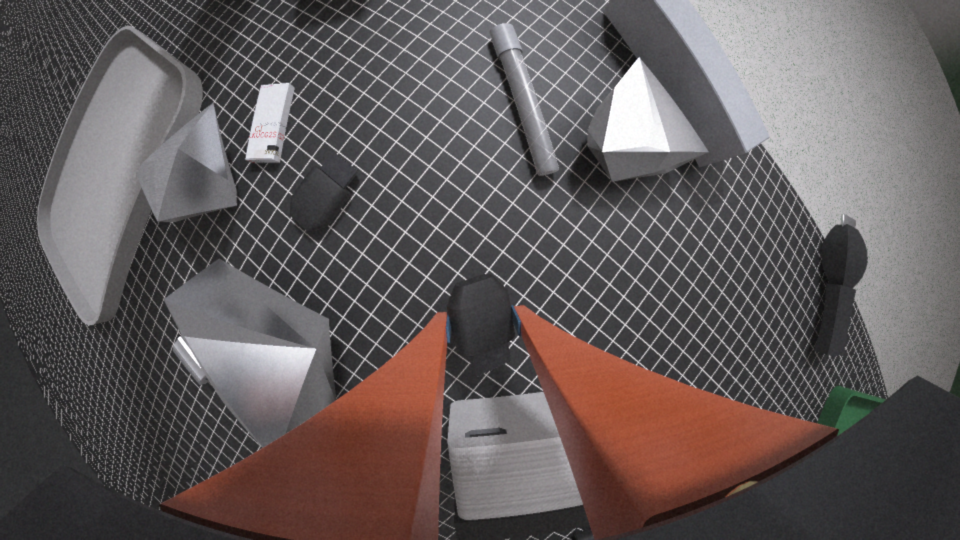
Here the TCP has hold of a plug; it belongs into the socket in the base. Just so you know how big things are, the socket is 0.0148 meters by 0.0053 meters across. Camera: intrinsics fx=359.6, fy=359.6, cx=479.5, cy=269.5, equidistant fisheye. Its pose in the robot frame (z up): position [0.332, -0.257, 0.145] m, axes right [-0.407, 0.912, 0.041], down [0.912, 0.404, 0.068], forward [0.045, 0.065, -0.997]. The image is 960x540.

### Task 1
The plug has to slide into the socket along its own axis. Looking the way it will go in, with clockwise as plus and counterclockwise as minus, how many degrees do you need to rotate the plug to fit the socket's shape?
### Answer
+26°
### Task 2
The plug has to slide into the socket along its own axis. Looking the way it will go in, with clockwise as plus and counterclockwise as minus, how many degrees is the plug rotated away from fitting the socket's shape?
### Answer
-26°
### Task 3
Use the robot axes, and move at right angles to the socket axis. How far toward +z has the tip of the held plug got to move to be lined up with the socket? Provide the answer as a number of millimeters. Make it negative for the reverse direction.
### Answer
3.7
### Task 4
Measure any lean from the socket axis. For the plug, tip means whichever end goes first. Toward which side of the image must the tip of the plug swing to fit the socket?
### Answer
Left
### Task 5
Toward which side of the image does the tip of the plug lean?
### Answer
Right
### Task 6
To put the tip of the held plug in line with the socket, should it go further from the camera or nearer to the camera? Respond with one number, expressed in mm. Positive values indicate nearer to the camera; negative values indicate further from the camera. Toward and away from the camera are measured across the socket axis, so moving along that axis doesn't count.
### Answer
3.8
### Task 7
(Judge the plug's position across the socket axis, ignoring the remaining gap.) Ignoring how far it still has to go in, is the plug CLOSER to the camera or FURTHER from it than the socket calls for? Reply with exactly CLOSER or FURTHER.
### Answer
FURTHER
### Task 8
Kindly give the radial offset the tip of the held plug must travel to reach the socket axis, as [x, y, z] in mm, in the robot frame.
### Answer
[1.8, -3.3, 3.7]
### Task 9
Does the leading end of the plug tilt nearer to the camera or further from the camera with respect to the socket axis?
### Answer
Further
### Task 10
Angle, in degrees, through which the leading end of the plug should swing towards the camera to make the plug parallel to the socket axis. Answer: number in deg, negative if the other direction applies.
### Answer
10
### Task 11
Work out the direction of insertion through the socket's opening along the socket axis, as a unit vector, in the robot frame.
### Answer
[0.88, 0.48, 0.00]
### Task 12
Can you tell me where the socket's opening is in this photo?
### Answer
(485, 432)
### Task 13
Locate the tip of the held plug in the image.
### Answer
(490, 367)
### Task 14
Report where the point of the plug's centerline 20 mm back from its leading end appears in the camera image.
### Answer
(480, 314)
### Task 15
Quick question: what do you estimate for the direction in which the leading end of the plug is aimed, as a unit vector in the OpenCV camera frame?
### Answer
[0.18, 0.95, 0.25]
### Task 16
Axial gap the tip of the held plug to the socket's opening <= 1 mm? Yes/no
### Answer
No
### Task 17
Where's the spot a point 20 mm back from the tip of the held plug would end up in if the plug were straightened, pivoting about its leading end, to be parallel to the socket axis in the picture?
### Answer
(486, 310)
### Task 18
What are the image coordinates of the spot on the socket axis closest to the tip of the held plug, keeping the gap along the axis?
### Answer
(480, 371)
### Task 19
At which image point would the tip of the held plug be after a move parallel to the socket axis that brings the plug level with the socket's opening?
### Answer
(495, 426)
